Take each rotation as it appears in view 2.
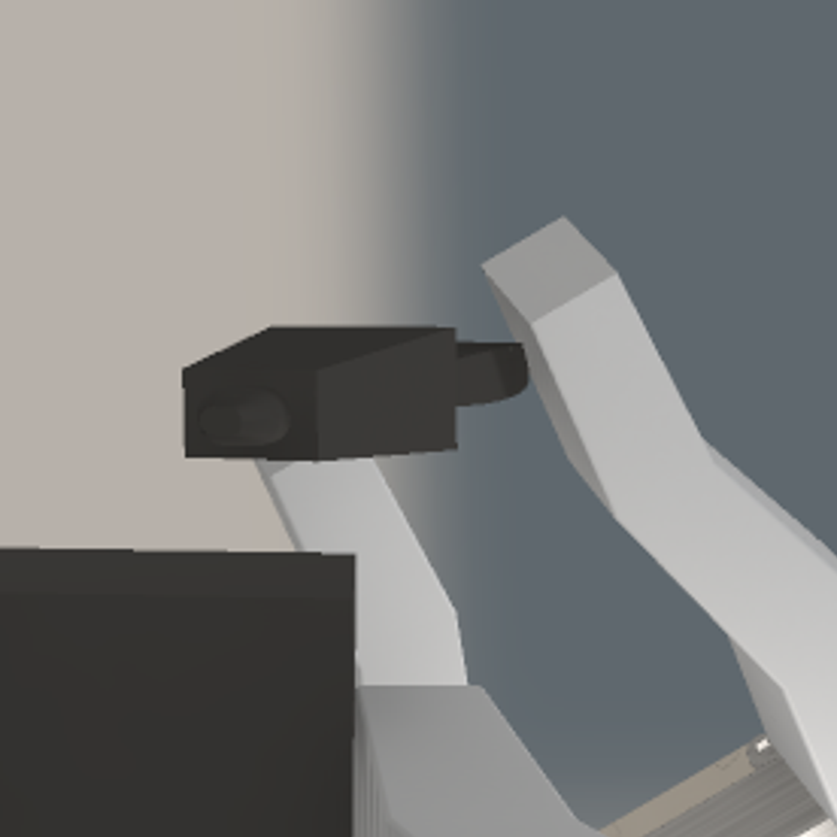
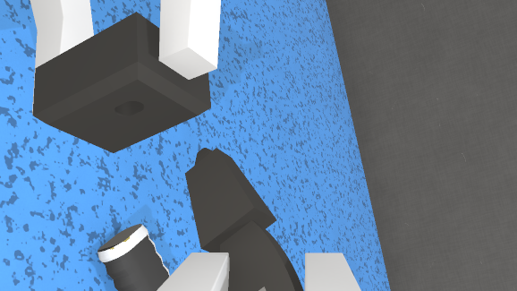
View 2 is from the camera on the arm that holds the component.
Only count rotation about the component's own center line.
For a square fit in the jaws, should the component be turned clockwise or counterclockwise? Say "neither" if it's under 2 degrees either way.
Clockwise
